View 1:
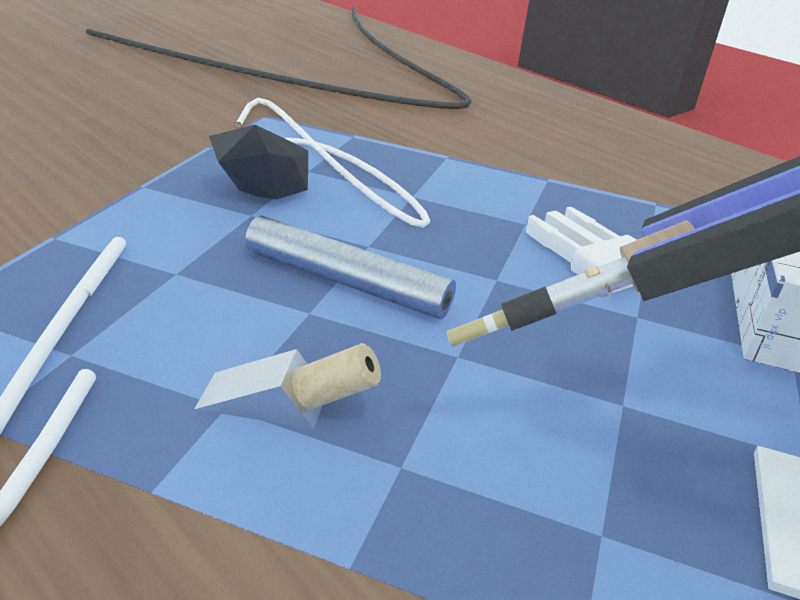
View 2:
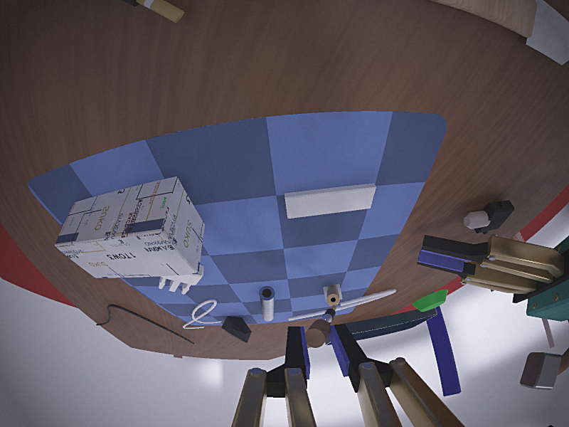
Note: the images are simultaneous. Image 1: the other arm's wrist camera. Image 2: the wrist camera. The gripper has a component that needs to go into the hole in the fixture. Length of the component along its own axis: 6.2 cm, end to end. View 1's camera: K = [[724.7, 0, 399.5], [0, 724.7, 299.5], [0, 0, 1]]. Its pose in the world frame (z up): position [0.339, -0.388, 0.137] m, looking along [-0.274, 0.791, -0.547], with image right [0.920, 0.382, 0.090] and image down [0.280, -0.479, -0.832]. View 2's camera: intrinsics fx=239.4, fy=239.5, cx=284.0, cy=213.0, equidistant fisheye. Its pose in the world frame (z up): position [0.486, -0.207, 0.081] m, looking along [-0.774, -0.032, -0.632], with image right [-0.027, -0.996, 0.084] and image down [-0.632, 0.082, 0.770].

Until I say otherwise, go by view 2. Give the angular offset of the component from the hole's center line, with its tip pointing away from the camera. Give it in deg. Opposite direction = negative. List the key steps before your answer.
Tip at (334, 307)
50 mm back along its center line: (319, 330)
If it were straight, that would be at (335, 335)
The difference has a component of 5.1 px towards the camera
At about 1.47 px/mm, that's 5.1 / 1.47 = 3.5 mm
Its rear end leans asin(3.5 / 50) = 4° that way, so its tip points away from the camera
So: 4
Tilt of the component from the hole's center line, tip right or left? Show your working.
Tip at (334, 307)
50 mm back along its center line: (319, 330)
If it were straight, that would be at (335, 335)
The difference has a component of 16.0 px left
At about 1.7 px/mm, that's 16.0 / 1.7 = 9.4 mm
Its rear end leans asin(9.4 / 50) = 11° that way, so its tip points right
So: right
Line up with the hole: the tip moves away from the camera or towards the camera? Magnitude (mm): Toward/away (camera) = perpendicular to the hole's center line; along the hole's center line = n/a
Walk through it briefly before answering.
View 2: tip at (334, 307), hole at (333, 299)
View 1: tip at (449, 339), hole at (369, 364)
Let g be the gap along the axis, d the offset away from view 2's camera, and s the offset to the right in view 2
s ≈ 0.5 mm
In view 2 it looks 6.1 mm out along the axis: 0.31 g + 0.95 d = 6.1
In view 1 it looks 20.8 mm out along the axis: 0.9 g - 0.17 d - 0.4 s = 20.8
Solving: g = 23.1 mm, d = -1.1 mm
So: away, 1.1 mm
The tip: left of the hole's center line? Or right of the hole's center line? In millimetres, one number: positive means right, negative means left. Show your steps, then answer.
Tip at (334, 307), hole at (333, 299)
Gap along the axis ≈ 23.1 mm
Pushed straight in, it lands at (333, 298)
Its miss has a component of 0.5 px right
Scale that way ≈ 1.14 px/mm
Offset = 0.5 / 1.14 = 0.4 mm
So: 0.4
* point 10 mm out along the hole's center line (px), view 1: (402, 351)
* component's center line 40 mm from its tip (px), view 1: (604, 279)
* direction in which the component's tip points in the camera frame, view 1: [-0.91, 0.37, 0.18]
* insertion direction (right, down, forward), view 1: [-0.86, 0.35, 0.37]
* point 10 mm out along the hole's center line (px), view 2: (333, 303)
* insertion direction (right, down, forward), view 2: [0.18, 0.04, 0.98]
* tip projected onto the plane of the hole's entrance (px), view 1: (371, 368)
